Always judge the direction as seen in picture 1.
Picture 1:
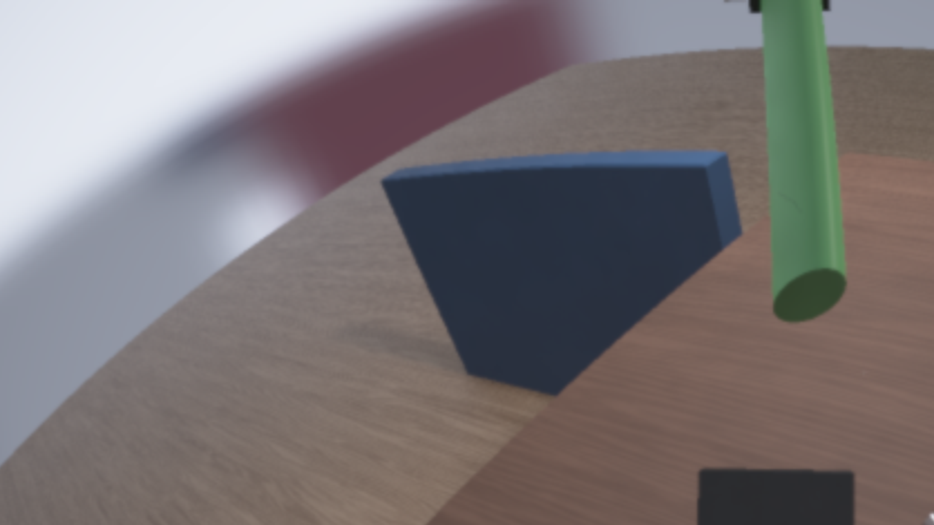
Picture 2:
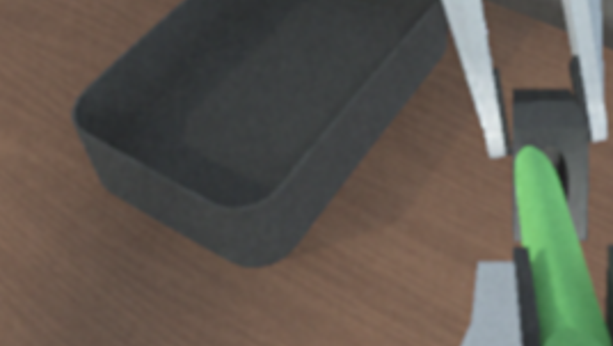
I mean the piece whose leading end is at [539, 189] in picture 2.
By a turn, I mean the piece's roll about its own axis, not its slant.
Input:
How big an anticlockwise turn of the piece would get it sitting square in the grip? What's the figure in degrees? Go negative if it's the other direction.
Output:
17
